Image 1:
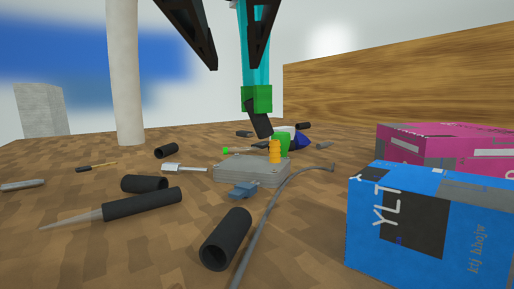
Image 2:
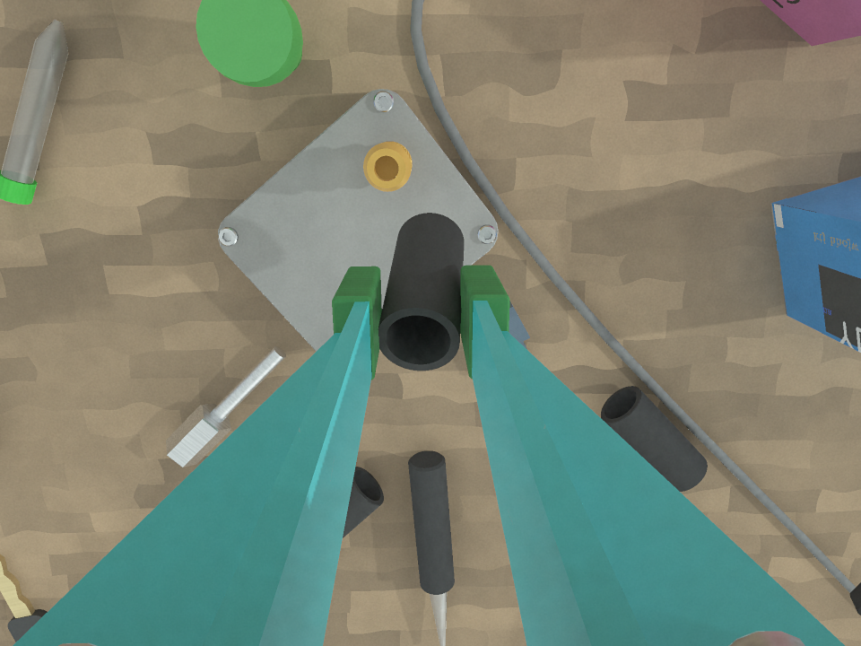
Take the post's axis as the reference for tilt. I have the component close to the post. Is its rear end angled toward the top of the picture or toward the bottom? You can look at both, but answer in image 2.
Bottom
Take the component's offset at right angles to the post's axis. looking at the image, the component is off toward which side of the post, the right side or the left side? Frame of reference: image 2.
the right side
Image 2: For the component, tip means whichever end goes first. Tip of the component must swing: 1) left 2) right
1
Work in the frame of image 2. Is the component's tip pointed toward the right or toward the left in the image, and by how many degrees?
Toward the right, 4.8°
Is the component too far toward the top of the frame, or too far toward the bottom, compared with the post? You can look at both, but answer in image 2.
Too far toward the bottom
